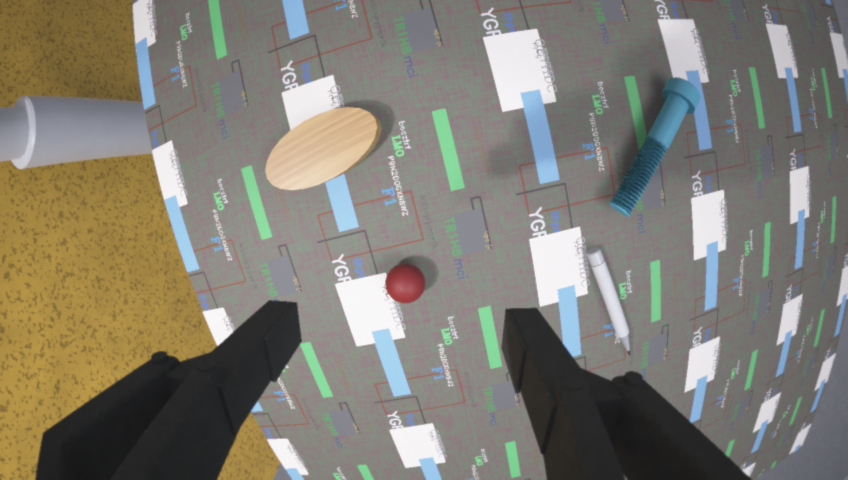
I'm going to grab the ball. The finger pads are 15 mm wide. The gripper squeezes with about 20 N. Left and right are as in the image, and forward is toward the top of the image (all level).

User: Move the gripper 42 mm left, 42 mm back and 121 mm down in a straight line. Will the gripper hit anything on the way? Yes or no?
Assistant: No
